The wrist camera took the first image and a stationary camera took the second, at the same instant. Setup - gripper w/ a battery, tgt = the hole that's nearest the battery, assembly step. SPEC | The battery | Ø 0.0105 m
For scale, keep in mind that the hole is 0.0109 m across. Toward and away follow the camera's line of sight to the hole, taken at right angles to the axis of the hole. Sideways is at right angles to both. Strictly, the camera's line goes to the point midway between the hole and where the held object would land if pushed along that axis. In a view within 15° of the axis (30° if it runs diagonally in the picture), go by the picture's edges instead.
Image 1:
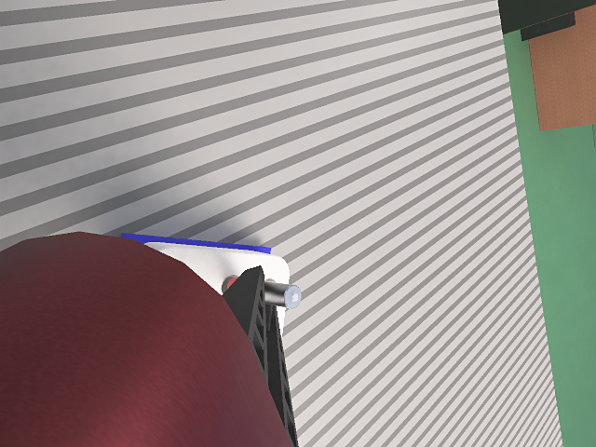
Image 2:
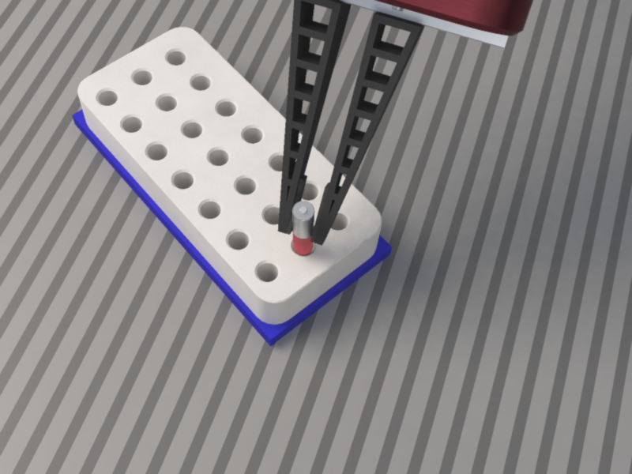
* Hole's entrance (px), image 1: [231, 287]
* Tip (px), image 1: [235, 286]
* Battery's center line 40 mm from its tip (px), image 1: [287, 295]
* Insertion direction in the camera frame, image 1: [-0.60, -0.05, 0.80]
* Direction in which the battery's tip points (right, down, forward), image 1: [-0.69, 0.02, 0.72]
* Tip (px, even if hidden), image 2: [303, 245]
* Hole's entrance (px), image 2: [303, 245]
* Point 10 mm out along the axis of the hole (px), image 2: [304, 235]
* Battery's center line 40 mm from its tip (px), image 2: [303, 214]
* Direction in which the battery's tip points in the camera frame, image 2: [-0.02, 0.38, 0.93]
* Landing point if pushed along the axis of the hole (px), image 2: [302, 247]
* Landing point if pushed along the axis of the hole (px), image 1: [233, 286]
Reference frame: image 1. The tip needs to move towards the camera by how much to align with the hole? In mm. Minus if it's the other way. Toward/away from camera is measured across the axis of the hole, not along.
0.7
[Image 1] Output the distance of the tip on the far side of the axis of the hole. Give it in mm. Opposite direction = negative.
0.7
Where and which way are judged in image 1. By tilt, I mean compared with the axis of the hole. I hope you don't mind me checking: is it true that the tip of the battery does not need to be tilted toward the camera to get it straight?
Yes
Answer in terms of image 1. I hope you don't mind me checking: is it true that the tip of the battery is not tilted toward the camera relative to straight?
No
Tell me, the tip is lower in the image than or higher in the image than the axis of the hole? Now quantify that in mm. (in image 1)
Higher, 0.8 mm
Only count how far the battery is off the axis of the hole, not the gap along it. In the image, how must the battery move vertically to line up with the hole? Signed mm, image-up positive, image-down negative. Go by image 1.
-0.8 mm
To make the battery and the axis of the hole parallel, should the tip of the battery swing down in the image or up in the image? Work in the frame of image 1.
Up
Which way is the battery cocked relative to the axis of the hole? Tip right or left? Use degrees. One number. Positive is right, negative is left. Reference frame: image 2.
1
